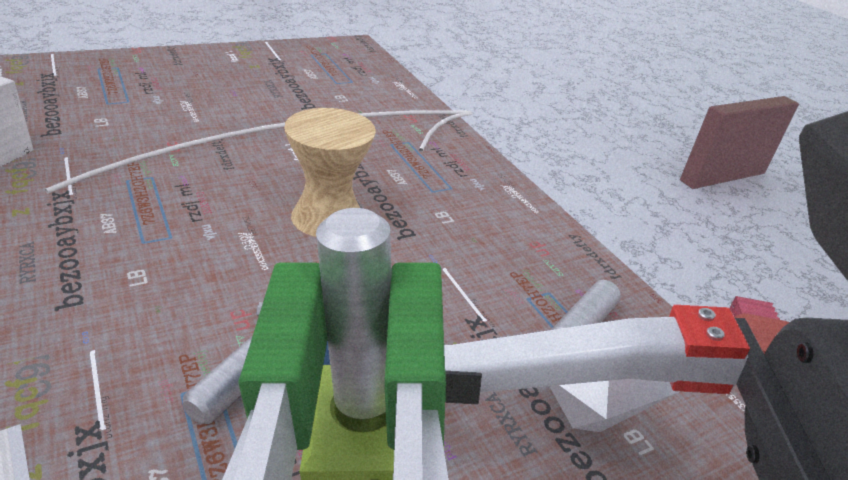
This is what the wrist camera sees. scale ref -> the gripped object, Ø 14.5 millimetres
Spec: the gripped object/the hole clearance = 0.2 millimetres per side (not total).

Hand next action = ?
It's lined up and straight, so slide it straight in.
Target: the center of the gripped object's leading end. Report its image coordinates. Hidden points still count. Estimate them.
(365, 400)
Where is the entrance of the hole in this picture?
(365, 404)
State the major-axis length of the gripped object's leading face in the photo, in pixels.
44 px
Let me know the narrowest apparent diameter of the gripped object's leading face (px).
33 px
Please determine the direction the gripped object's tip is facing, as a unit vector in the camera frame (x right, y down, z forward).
[0.00, 0.83, 0.56]
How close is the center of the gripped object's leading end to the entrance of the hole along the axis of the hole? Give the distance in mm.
1.2 mm
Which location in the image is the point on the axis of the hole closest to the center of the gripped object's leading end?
(365, 400)
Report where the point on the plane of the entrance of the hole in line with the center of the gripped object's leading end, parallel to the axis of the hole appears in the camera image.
(365, 403)
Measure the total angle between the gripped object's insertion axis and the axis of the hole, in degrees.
1°
